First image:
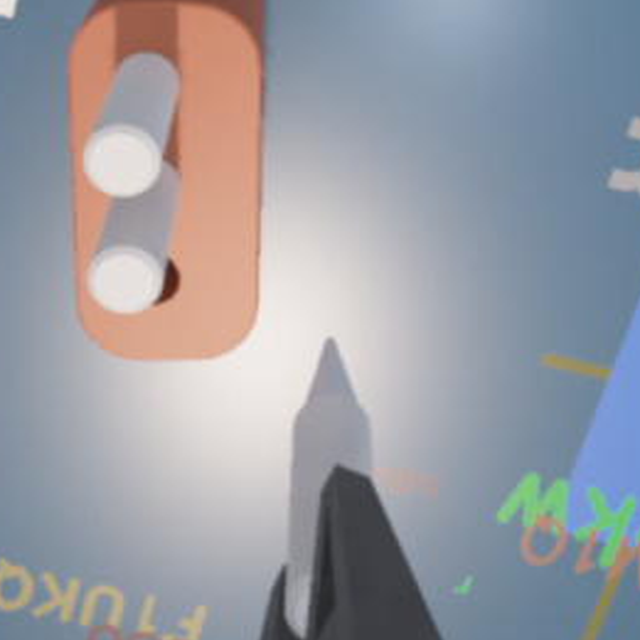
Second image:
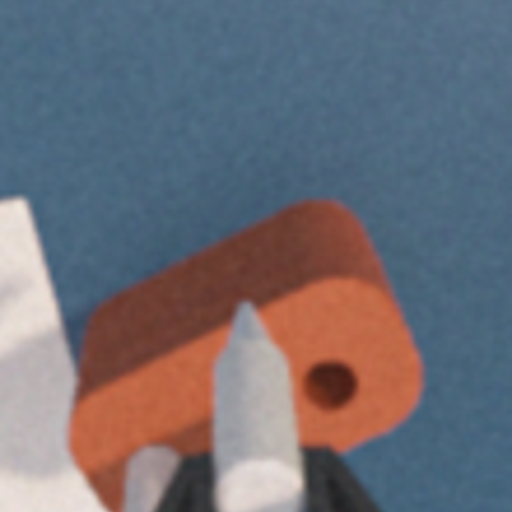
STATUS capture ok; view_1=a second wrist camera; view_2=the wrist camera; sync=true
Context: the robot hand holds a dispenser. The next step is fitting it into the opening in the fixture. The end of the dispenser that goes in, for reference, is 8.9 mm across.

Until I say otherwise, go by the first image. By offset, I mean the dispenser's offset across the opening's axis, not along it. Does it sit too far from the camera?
No.
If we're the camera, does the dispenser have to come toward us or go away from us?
away from us
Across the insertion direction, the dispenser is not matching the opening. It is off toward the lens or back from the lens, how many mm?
Toward the lens, 4.9 mm.
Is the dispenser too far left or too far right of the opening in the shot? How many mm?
Right, 29.6 mm
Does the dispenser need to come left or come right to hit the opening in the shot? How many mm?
Left, 29.6 mm
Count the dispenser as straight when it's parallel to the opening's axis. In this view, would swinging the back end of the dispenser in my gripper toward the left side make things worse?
Yes
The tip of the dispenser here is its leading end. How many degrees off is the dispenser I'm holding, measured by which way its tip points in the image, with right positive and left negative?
2°
